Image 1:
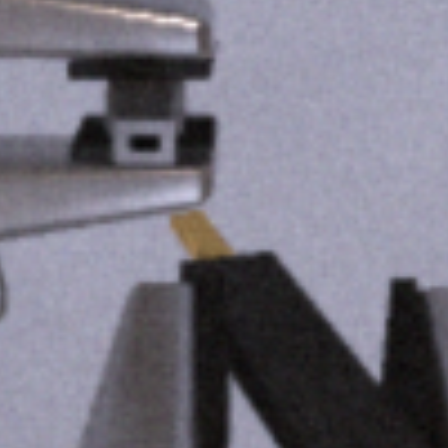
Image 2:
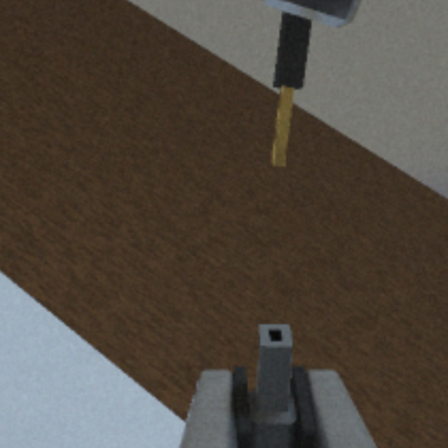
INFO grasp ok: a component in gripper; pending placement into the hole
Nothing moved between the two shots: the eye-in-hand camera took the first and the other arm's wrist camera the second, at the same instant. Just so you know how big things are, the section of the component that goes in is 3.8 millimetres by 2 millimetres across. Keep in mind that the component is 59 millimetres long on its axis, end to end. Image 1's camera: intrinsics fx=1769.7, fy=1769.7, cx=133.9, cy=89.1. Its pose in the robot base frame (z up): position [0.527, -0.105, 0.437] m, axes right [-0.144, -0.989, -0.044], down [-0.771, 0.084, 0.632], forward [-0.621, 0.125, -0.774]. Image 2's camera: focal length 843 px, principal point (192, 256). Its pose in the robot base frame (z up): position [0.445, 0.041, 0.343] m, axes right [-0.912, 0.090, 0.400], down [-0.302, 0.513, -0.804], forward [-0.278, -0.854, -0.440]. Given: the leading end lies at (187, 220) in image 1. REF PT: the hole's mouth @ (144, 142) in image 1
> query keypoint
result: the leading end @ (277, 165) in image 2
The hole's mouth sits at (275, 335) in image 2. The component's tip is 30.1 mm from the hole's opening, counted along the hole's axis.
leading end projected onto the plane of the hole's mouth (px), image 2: (269, 321)
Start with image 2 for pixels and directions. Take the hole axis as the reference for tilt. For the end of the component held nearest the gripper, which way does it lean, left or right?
right
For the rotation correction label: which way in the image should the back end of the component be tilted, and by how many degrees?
Left, 4°
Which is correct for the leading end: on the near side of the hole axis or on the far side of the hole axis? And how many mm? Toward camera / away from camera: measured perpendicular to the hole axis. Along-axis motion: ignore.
4.6 mm to the far side
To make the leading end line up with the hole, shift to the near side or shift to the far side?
near side
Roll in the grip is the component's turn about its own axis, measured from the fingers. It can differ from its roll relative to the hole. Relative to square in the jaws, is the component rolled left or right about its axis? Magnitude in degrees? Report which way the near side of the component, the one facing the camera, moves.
Can't tell exactly from this view: probably between 11 deg left and 23 deg right. I'd look again from closer, or from another side.
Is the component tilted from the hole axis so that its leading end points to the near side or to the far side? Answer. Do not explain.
near side
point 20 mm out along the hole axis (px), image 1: (143, 195)
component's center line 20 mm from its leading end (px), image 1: (250, 307)
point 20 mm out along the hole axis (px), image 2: (281, 232)
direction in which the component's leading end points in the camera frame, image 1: [-0.28, -0.36, 0.89]
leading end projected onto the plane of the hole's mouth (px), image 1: (182, 136)
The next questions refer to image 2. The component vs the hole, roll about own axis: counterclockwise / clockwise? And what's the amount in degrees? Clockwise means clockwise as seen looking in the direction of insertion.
Unclear from this view: somewhere between 10 deg clockwise and 24 deg counterclockwise. I'd look again from closer, or from another side.
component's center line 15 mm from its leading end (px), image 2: (289, 73)
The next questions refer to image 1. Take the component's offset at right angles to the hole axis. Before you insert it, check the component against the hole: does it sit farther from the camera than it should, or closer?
Closer
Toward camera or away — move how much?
0.7 mm away from the camera.
